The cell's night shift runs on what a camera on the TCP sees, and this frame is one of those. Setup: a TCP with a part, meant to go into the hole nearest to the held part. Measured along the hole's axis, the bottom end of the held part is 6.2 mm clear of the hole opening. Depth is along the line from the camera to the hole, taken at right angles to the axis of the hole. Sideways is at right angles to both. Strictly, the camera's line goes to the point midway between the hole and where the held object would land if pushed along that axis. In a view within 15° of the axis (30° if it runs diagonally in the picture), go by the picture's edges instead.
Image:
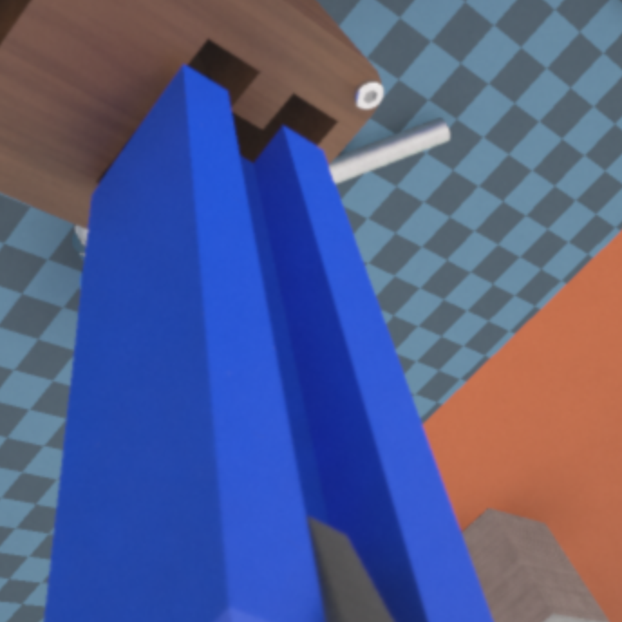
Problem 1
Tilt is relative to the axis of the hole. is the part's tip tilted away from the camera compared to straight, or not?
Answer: yes
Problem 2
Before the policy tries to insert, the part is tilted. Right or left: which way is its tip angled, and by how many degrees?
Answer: Right, 9 degrees
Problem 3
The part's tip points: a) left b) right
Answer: b
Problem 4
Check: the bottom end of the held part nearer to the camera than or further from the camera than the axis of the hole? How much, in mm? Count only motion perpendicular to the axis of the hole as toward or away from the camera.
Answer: Nearer, 1.9 mm
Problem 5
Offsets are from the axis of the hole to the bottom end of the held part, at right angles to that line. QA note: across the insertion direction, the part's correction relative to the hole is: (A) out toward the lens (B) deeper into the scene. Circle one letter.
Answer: B
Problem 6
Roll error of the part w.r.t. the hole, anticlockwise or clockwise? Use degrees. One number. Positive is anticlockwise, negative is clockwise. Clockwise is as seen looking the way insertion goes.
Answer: +4
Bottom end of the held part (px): (207, 171)
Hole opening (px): (220, 151)
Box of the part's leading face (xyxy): [99, 77, 314, 254]
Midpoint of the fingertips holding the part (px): (247, 598)
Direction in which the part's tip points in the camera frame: [-0.10, -0.50, 0.86]
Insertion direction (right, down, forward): [-0.32, -0.59, 0.74]
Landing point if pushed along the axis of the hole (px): (198, 154)
